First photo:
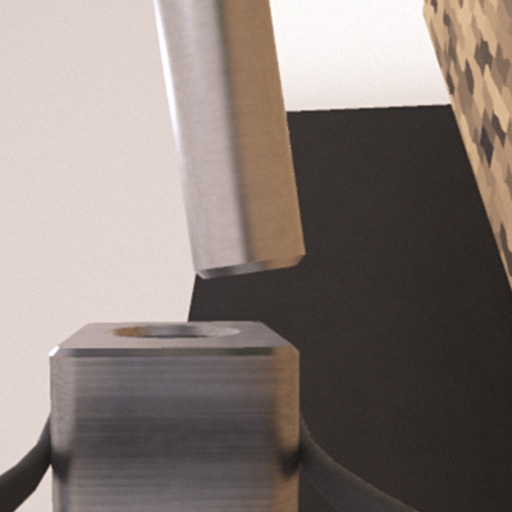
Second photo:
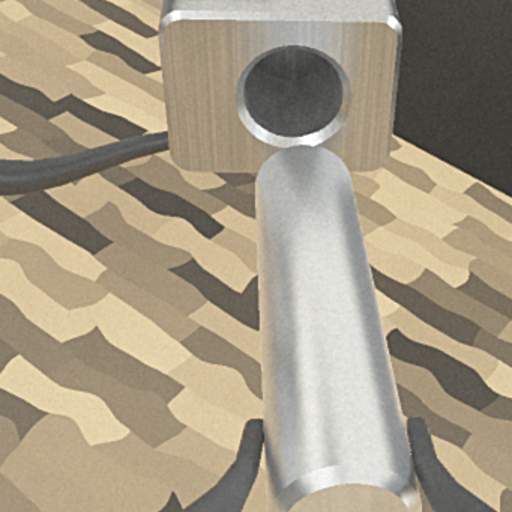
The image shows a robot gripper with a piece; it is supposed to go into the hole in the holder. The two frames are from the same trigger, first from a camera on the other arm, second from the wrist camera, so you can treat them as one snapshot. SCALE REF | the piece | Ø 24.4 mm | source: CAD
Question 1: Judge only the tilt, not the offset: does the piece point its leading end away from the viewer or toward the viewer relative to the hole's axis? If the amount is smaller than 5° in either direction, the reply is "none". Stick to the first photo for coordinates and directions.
none
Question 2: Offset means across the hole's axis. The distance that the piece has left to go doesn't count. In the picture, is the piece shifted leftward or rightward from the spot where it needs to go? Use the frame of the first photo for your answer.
It's shifted rightward.
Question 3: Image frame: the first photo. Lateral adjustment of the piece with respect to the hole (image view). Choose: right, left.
Left
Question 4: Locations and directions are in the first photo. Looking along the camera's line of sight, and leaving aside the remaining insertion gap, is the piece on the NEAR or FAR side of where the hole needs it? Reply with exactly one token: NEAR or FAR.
FAR
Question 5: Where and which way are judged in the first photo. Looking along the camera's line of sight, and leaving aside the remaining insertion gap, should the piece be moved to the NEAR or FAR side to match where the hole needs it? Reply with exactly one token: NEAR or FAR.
NEAR
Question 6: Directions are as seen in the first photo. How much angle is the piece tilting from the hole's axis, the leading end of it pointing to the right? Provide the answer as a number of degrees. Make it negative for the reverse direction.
8
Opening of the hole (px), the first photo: (172, 331)
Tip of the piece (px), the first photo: (250, 271)
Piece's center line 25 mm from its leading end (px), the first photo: (233, 156)
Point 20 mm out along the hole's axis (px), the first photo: (171, 237)
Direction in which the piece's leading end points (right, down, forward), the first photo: [0.15, 0.99, 0.06]
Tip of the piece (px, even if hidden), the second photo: (303, 185)
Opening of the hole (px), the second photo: (293, 99)
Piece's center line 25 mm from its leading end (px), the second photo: (309, 237)
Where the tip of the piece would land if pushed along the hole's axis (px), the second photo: (301, 156)
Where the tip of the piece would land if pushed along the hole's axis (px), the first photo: (250, 329)
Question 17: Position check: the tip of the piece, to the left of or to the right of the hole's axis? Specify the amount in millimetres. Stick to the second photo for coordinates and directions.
0.8 mm right
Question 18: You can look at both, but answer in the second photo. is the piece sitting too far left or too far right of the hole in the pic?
too far right
